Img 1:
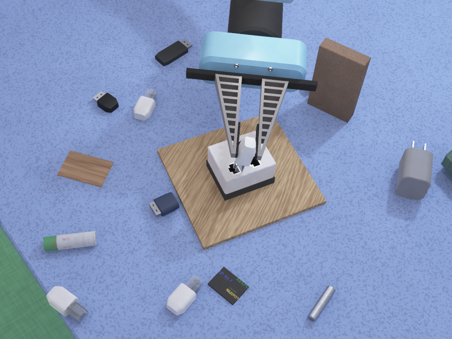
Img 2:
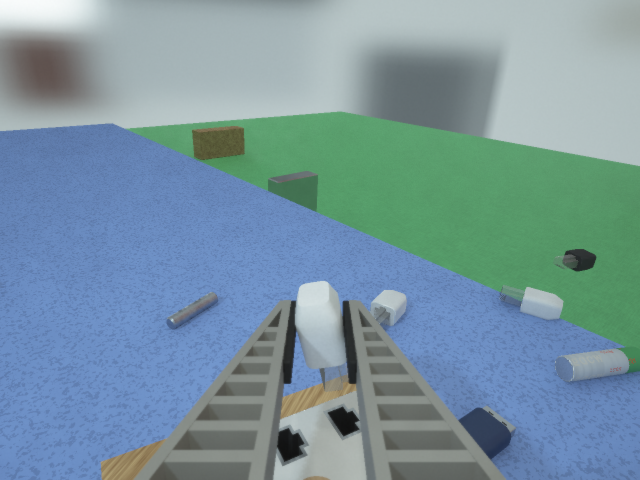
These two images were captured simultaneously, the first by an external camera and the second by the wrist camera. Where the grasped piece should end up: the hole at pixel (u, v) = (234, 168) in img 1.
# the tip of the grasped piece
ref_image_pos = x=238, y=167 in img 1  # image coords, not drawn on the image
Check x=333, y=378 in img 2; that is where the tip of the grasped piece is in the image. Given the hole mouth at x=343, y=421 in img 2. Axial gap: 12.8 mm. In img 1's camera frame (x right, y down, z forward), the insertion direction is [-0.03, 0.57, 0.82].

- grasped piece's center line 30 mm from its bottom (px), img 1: x=247, y=148
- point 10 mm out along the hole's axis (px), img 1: x=234, y=162
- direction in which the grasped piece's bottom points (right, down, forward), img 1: [-0.26, 0.59, 0.76]
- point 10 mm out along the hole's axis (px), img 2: x=344, y=400
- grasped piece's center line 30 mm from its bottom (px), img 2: x=319, y=316
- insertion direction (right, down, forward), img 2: [-0.04, 0.91, 0.41]
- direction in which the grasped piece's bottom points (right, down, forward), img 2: [0.18, 0.86, 0.47]
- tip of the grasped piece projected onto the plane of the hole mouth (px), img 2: x=331, y=404
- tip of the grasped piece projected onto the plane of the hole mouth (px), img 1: x=237, y=175
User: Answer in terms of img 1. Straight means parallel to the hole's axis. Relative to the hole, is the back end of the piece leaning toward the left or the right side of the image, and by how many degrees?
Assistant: Toward the right side, 13 degrees
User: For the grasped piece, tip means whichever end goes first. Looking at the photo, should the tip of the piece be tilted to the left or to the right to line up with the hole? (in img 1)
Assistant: To the right.
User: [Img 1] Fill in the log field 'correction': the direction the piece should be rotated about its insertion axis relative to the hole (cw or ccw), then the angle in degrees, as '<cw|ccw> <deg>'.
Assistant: ccw 28
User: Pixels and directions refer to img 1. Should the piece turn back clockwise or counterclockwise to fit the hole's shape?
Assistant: counterclockwise
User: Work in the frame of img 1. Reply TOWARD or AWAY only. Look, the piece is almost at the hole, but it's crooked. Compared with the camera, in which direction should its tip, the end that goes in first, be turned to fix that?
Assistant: AWAY
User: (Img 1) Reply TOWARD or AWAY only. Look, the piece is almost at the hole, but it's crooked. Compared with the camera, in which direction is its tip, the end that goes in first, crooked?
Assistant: TOWARD
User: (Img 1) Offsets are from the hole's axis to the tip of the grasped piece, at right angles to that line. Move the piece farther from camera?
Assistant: Yes
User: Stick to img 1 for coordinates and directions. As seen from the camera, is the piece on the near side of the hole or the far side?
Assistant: near
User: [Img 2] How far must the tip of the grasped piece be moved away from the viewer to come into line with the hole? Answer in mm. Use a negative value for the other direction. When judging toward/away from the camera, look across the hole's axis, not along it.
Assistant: -7
